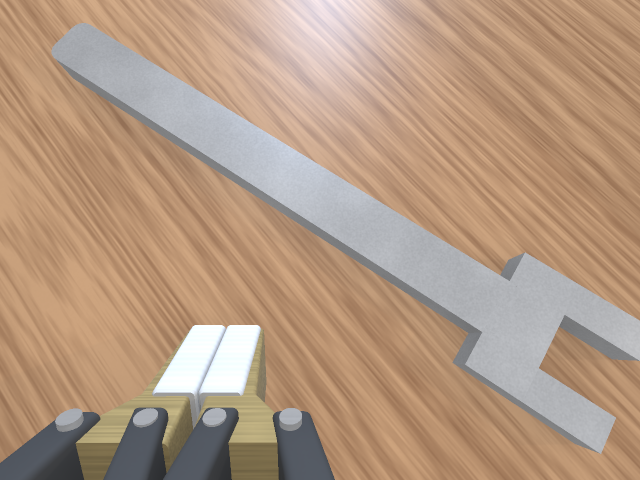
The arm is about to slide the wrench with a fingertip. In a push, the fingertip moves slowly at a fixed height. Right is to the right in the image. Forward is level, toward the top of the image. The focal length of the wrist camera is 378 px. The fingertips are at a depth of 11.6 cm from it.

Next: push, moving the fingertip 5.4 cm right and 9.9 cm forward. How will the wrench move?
It slides, and turns clockwise by about 20° (seen from above).

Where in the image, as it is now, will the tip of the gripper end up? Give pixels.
(388, 81)

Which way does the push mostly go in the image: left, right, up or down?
up

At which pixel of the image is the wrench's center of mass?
(335, 212)

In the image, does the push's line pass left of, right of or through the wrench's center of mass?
Left of it

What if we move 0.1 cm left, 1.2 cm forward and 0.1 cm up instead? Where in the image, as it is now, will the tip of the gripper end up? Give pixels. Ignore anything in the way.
(226, 315)

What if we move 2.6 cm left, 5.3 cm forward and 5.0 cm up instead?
(70, 105)
